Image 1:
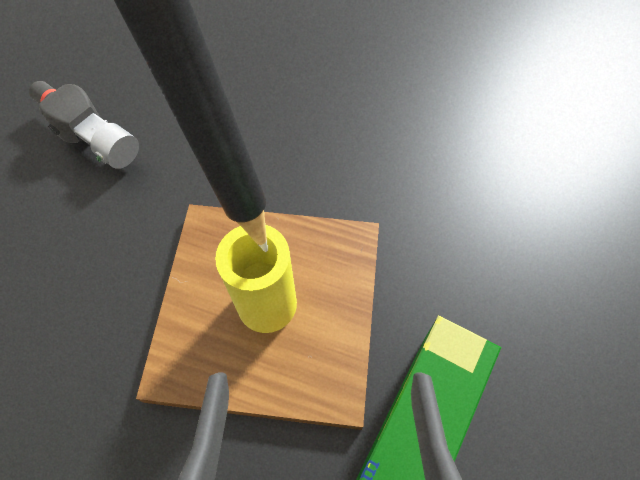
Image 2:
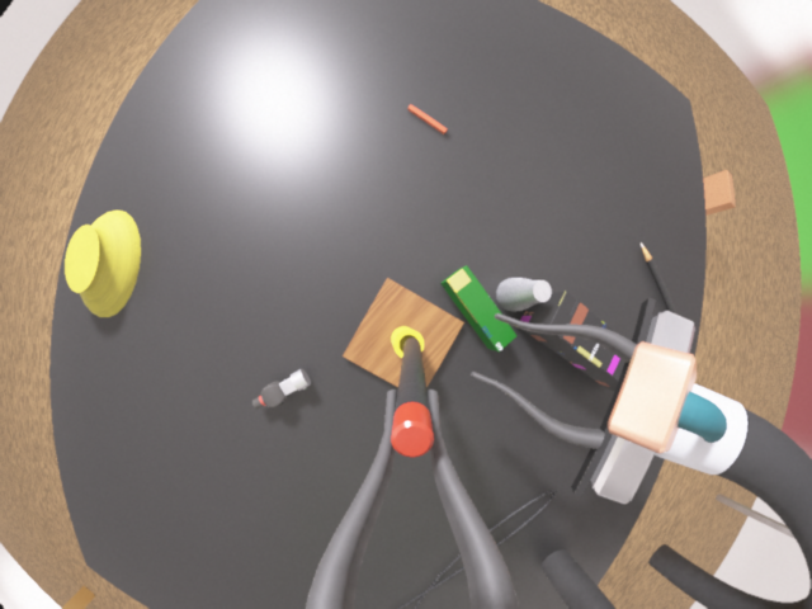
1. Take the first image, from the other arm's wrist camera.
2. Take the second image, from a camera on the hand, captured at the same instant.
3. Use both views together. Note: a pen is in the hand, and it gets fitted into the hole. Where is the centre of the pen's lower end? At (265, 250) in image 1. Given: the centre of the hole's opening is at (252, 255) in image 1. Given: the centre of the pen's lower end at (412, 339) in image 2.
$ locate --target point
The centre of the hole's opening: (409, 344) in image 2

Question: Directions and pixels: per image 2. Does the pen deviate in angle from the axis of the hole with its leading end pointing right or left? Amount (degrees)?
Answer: Right, 6 degrees
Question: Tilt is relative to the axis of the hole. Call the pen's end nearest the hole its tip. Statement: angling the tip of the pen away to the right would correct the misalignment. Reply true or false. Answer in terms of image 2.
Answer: false
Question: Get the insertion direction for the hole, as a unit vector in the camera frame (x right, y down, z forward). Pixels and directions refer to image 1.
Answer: [0.01, 0.45, 0.89]
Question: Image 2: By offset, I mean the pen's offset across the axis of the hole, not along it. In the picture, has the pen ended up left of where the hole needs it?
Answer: No
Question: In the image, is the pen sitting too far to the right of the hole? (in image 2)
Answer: Yes
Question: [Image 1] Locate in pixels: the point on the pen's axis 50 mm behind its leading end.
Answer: (211, 130)
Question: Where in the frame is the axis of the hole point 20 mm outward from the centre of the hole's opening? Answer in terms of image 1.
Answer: (242, 223)
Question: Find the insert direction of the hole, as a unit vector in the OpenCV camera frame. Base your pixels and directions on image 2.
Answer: [-0.11, 0.00, 0.99]
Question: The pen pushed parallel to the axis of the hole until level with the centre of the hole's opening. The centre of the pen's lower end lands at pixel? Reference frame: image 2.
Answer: (411, 339)
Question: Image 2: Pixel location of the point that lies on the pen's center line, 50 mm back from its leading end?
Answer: (412, 355)
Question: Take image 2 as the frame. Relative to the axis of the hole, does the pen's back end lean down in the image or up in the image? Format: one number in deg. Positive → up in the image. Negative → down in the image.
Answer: -5
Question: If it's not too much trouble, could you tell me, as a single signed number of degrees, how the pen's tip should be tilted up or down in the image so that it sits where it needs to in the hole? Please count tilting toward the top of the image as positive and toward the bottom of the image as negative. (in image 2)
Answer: -5°
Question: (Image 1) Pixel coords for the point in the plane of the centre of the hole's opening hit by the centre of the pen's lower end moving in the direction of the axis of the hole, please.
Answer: (267, 256)
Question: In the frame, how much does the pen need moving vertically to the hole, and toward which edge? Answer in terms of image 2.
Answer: 3.9 mm, toward the bottom edge
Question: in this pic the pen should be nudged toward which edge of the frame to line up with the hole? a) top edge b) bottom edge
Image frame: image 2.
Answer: b
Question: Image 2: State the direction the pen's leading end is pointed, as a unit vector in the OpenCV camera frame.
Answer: [0.00, -0.08, 1.00]
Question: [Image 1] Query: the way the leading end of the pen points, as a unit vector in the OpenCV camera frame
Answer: [0.13, 0.51, 0.85]
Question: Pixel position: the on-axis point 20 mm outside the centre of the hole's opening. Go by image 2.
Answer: (412, 347)
